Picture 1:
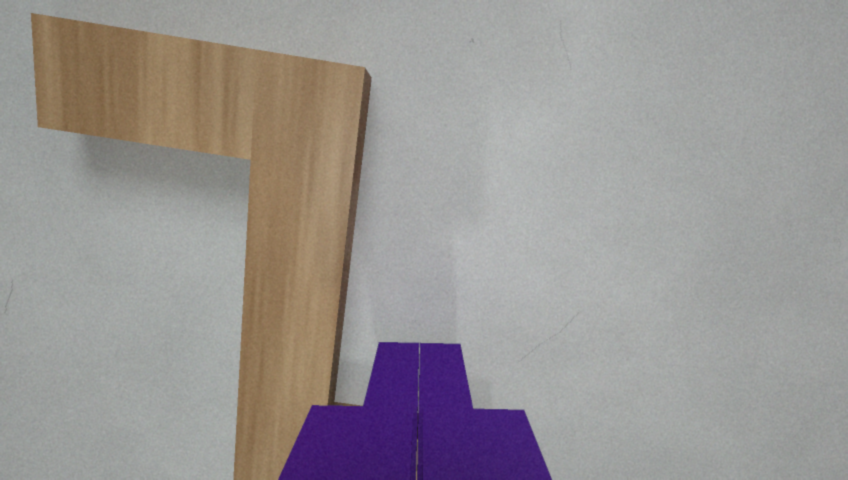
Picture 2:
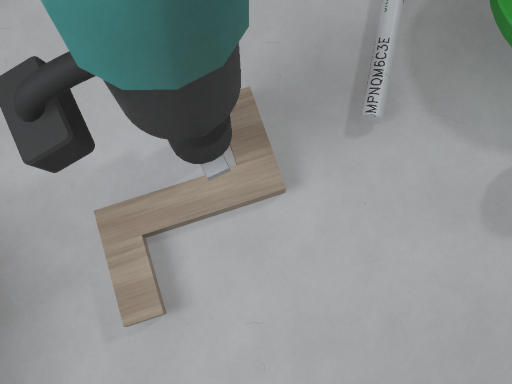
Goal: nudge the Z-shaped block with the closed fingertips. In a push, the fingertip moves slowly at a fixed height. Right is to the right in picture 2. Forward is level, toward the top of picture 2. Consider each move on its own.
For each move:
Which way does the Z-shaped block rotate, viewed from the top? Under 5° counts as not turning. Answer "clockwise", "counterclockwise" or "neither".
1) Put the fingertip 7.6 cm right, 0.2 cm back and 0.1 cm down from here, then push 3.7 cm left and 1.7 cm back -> neither
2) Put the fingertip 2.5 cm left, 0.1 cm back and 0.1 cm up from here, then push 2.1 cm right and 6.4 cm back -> counterclockwise
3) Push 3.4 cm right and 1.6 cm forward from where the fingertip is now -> clockwise
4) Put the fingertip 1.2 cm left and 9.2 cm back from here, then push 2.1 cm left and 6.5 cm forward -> clockwise
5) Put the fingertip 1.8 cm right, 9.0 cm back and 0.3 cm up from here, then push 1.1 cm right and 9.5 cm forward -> counterclockwise
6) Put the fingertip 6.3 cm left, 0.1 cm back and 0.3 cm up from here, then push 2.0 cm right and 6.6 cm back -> counterclockwise
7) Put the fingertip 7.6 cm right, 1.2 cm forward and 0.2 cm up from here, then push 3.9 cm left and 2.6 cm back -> neither
